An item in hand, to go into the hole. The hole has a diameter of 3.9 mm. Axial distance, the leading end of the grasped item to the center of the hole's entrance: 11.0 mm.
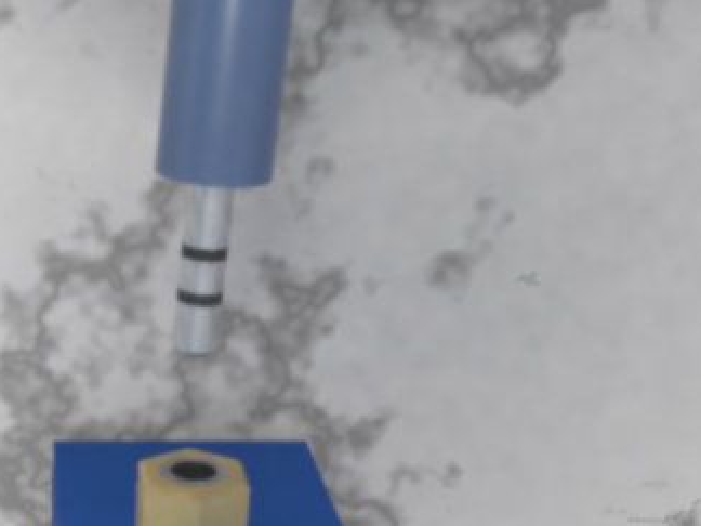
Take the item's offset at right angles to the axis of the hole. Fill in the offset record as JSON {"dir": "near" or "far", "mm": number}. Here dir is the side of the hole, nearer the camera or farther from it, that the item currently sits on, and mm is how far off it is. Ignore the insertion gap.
{"dir": "near", "mm": 1.7}
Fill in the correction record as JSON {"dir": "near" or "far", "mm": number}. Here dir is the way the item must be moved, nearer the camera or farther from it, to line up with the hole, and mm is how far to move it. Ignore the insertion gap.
{"dir": "far", "mm": 1.7}
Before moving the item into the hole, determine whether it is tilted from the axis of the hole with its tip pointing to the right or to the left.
left
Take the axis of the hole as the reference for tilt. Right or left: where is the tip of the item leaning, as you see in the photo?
left
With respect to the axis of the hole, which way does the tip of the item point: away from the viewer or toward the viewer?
toward
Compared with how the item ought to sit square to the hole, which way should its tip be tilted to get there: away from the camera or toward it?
Away from the camera
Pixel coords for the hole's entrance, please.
(193, 471)
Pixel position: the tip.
(193, 352)
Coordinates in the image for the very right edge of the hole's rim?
(217, 472)
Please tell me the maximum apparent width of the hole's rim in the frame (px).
48
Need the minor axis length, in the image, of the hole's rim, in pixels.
20
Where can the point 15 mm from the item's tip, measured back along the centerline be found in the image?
(214, 160)
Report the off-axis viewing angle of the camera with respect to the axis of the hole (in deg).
65
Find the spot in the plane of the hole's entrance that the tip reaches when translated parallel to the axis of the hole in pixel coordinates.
(185, 479)
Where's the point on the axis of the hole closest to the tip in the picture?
(201, 344)
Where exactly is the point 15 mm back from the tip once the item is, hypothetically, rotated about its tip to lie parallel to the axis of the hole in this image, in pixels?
(204, 162)
